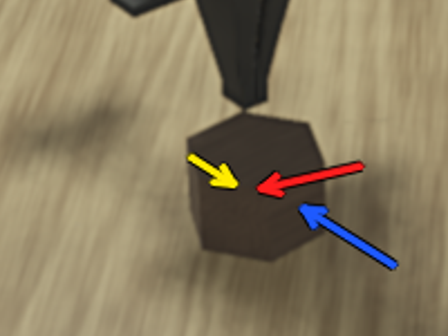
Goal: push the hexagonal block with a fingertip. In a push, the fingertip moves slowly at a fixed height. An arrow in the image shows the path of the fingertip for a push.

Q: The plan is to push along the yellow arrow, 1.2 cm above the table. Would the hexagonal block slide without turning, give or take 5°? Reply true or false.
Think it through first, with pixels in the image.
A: The push goes from (191, 157) to (233, 184).
In the image, it goes mostly right.
The center of mass is at (256, 185). Projected to the push's height, it's at (256, 199).
The push's line passes through the center of mass.
Pushing right, through the center of mass, slides it with almost no turn.
Answer: true
